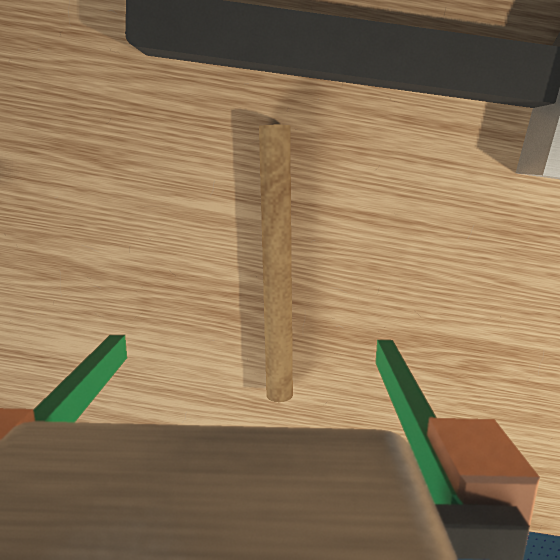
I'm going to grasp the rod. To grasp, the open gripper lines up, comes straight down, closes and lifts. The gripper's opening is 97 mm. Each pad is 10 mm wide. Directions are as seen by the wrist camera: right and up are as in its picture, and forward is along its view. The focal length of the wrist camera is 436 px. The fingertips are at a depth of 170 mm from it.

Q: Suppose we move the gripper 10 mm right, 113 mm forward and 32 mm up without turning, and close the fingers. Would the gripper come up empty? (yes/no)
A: yes

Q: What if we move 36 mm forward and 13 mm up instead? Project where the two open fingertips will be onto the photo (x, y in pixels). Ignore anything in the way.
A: (153, 306) and (359, 310)

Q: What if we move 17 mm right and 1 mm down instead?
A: (171, 348) and (419, 353)

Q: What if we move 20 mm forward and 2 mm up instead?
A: (143, 332) and (365, 336)

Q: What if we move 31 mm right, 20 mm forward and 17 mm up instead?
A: (214, 299) and (437, 303)

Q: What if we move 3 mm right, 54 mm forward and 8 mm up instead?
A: (169, 314) and (358, 318)

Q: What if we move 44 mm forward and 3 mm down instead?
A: (158, 338) and (355, 341)
